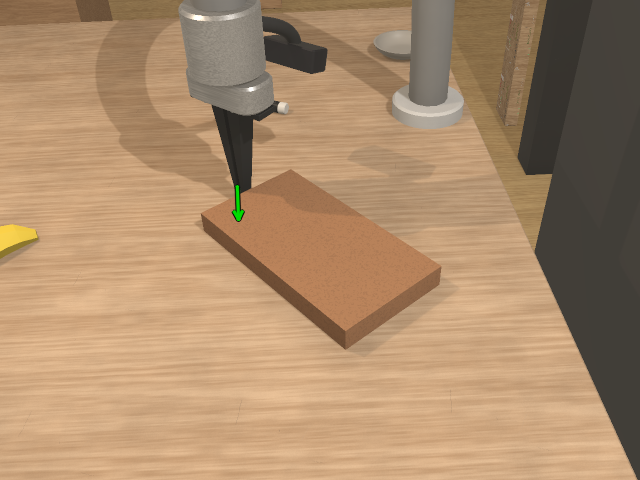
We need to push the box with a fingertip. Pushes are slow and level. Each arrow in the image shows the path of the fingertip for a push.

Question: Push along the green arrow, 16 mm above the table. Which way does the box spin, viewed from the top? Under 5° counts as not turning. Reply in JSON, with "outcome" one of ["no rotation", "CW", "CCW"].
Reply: {"outcome": "CCW"}

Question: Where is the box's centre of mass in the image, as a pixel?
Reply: [314, 247]
